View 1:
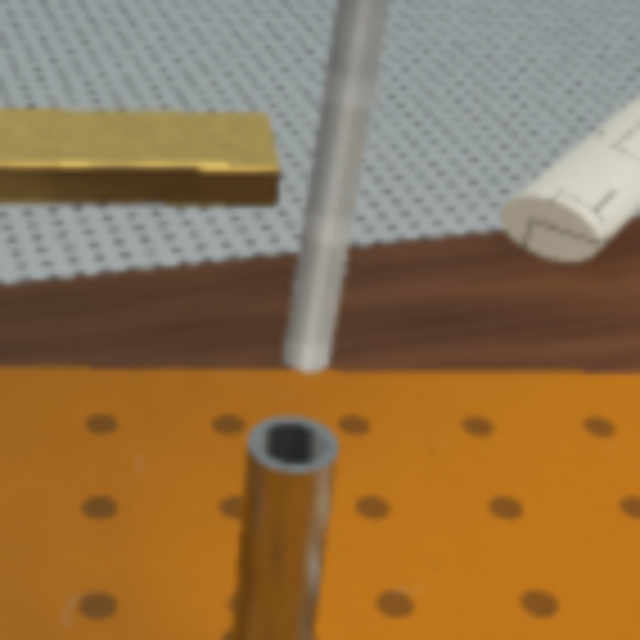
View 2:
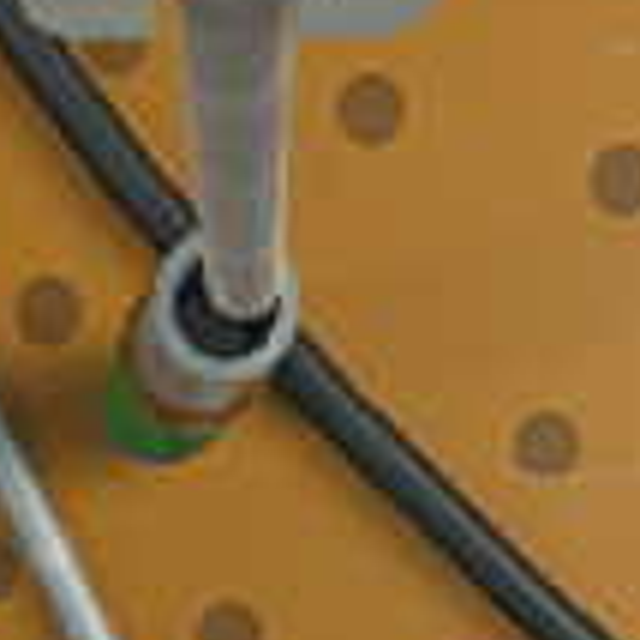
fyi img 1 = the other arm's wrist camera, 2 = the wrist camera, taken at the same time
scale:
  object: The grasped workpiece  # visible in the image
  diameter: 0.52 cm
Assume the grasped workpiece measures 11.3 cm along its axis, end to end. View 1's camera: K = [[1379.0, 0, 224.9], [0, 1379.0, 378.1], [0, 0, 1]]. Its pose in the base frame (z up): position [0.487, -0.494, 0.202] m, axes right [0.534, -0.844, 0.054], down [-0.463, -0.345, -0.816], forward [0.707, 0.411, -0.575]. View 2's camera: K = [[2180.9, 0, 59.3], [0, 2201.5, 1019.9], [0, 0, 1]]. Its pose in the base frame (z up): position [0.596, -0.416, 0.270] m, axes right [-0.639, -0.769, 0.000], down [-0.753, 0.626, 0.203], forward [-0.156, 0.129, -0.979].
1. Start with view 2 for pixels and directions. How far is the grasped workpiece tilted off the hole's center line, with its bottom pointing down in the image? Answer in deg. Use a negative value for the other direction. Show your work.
Bottom at (244, 278)
50 mm back along its center line: (234, 26)
If it were straight, that would be at (336, 137)
The difference has a component of 112.7 px up in the image
At about 23.75 px/mm, that's 112.7 / 23.75 = 4.7 mm
Its top leans asin(4.7 / 50) = 5° that way, so its bottom points down in the image
Answer: +5
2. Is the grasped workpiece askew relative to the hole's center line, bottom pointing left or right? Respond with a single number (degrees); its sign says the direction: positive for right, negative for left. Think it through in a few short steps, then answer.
Bottom at (244, 278)
50 mm back along its center line: (234, 26)
If it were straight, that would be at (336, 137)
The difference has a component of 102.6 px left
At about 22.07 px/mm, that's 102.6 / 22.07 = 4.6 mm
Its top leans asin(4.6 / 50) = 5° that way, so its bottom points right
Answer: +5
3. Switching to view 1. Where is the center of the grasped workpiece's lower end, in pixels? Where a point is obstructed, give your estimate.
(305, 360)
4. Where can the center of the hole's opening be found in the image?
(292, 443)
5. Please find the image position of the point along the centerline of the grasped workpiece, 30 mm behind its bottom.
(347, 102)
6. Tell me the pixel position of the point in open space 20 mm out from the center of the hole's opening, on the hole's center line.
(307, 299)
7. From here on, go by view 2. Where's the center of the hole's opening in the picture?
(226, 304)
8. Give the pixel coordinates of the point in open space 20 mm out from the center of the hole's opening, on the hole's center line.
(249, 268)
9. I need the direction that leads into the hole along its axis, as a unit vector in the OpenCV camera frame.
[0.00, -0.20, 0.98]
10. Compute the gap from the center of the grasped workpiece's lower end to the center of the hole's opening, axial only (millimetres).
12.1 mm
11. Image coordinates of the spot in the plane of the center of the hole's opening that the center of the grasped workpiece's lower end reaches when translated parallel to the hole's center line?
(231, 300)
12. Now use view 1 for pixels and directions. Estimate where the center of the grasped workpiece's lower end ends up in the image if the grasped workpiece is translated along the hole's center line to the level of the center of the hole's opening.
(296, 445)
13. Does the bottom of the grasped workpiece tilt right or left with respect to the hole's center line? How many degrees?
Left, 3°
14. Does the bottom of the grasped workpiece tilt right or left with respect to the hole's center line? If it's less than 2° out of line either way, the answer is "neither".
Left
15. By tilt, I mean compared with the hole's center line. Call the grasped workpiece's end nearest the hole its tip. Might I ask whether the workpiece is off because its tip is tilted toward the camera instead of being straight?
Yes
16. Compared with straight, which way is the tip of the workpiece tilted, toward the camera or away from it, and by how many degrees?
Toward the camera, 7°
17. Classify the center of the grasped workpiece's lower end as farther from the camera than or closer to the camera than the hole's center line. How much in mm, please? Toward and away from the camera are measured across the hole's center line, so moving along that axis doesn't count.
Closer, 0.2 mm
